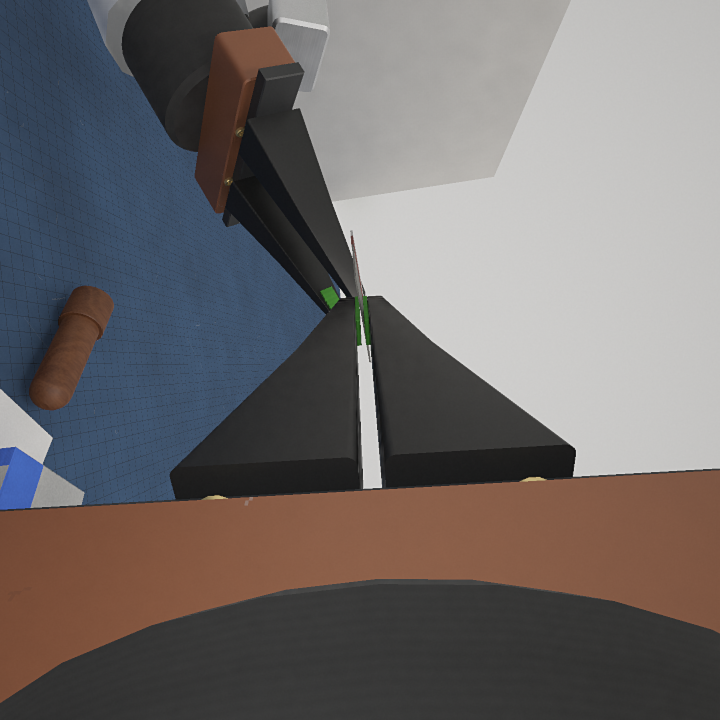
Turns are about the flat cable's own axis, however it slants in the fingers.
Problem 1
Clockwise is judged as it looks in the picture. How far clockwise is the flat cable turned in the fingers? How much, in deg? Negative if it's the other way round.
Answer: -5.4
